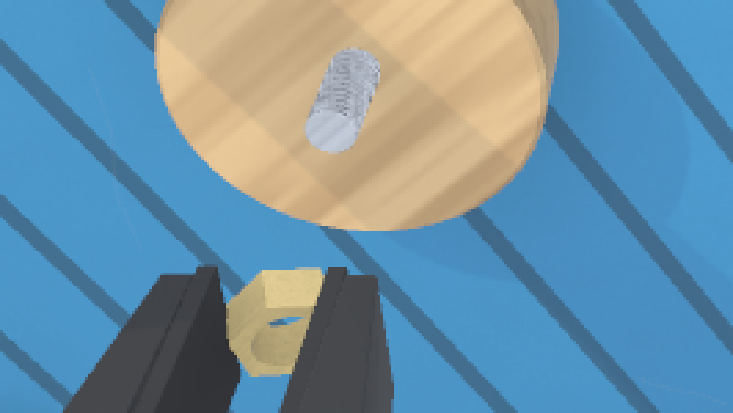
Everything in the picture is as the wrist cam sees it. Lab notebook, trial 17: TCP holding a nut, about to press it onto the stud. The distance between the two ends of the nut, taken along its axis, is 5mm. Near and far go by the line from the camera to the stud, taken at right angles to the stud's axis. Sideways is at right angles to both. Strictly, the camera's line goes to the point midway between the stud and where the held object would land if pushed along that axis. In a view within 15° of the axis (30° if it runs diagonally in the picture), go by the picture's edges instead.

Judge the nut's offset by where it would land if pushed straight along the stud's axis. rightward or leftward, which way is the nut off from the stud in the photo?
rightward

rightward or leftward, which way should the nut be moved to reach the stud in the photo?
leftward

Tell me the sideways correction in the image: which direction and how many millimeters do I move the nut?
Left, 2 mm

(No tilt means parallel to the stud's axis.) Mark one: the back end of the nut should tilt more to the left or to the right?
left

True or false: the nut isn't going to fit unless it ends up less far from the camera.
True
